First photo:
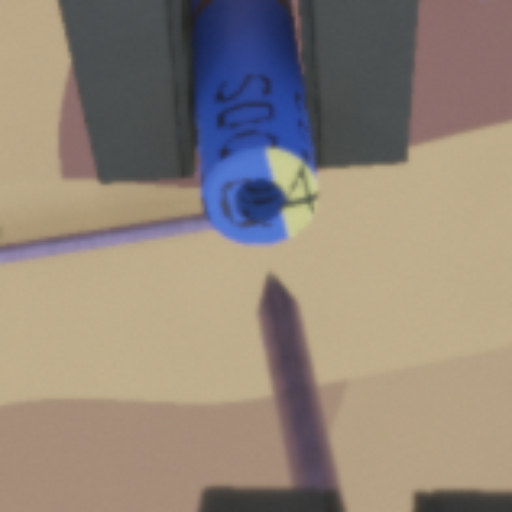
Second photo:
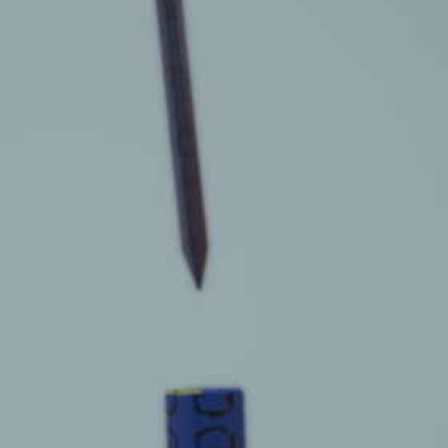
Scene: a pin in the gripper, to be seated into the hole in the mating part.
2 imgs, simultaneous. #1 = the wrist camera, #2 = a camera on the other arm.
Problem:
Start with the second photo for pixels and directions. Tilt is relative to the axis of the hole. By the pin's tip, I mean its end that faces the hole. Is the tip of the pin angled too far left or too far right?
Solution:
Too far right
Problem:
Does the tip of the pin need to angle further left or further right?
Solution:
Further left
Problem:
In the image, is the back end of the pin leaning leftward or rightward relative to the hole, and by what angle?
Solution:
Leftward, 4°
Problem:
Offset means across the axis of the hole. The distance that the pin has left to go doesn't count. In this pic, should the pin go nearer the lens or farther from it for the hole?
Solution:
Farther
